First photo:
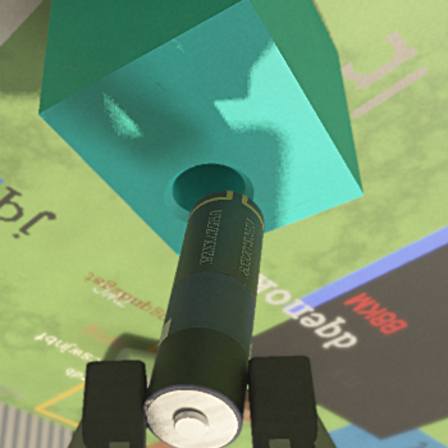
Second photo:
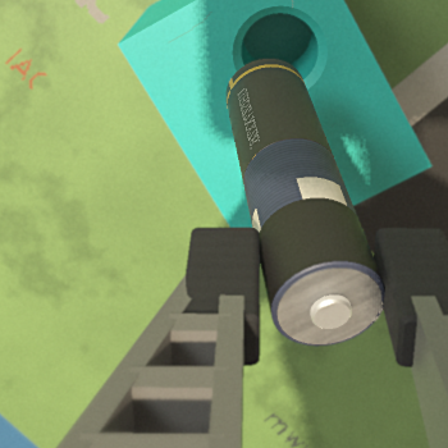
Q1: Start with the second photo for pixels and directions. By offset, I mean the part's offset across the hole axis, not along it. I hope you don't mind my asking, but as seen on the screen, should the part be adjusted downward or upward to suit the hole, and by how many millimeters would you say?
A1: Upward, 4.7 mm

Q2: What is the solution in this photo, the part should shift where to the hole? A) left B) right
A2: B

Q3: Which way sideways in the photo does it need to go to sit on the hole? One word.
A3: right

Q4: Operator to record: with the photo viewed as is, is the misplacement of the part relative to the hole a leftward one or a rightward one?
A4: Leftward

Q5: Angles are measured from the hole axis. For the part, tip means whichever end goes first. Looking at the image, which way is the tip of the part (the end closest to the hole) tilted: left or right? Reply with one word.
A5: left

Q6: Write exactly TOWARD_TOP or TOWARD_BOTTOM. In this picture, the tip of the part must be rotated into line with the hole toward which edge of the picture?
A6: TOWARD_BOTTOM

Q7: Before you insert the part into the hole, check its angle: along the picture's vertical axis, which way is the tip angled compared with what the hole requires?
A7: Up

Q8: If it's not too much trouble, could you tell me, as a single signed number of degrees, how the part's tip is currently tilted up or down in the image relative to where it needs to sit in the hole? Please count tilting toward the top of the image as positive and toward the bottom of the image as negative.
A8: +15°
